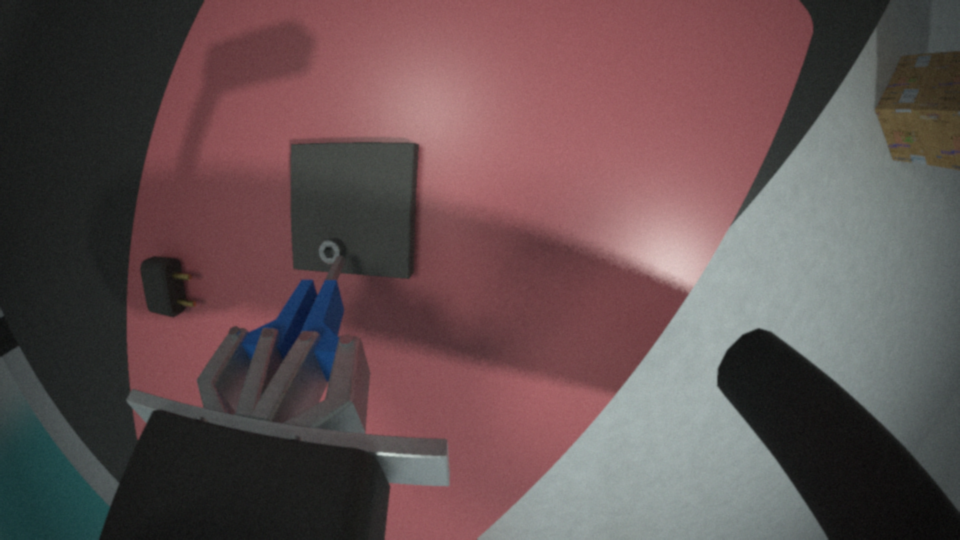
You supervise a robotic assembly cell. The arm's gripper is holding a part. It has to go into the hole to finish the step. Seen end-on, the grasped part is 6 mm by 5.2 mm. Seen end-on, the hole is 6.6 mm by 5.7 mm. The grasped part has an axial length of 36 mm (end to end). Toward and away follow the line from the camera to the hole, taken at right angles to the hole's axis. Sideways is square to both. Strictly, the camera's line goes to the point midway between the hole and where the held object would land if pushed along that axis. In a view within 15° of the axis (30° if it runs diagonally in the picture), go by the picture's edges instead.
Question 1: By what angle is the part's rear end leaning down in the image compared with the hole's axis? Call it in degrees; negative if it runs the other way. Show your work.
Tip at (340, 260)
10 mm back along its center line: (334, 272)
If it were straight, that would be at (332, 265)
The difference has a component of 6.7 px down in the image
At about 2.14 px/mm, that's 6.7 / 2.14 = 3.1 mm
Its rear end leans asin(3.1 / 10) = 18° that way, so its tip points up in the image
Answer: 18
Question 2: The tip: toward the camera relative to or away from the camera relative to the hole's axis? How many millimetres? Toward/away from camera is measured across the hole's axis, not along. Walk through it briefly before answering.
Tip at (340, 260), hole at (328, 252)
Gap along the axis ≈ 4.9 mm
Pushed straight in, it lands at (344, 257)
Its miss has a component of 10.6 px toward the camera
Scale that way ≈ 1.75 px/mm
Offset = 10.6 / 1.75 = 6.1 mm
Answer: toward, 6.1 mm
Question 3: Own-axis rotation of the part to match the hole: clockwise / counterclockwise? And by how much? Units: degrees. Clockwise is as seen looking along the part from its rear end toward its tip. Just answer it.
clockwise, 2°
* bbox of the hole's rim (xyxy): [323, 246, 334, 258]
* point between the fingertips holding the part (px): (323, 295)
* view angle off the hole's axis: 28°
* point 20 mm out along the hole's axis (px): (311, 263)
